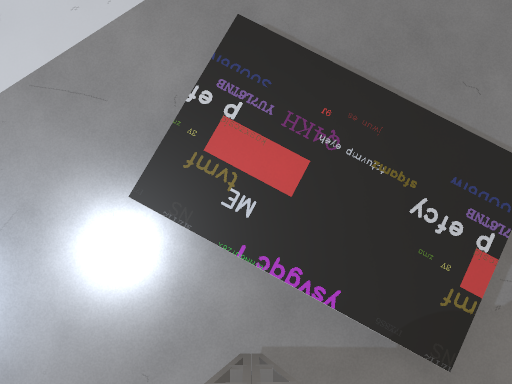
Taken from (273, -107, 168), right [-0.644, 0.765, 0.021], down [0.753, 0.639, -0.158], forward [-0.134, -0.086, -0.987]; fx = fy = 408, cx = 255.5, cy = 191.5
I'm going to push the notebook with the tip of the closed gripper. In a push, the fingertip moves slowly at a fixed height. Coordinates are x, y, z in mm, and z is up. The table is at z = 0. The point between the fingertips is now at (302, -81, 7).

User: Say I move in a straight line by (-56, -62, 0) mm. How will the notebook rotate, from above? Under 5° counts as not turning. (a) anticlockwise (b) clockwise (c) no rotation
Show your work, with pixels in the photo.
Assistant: The push goes from (251, 360) to (222, 147).
In the photo, it goes mostly up.
The center of mass is at (334, 184).
The push's line passes left of the center of mass.
Pushing up, left of the center of mass, turns it clockwise.
Answer: b

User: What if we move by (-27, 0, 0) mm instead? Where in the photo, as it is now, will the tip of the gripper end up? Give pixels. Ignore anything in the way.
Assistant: (296, 304)
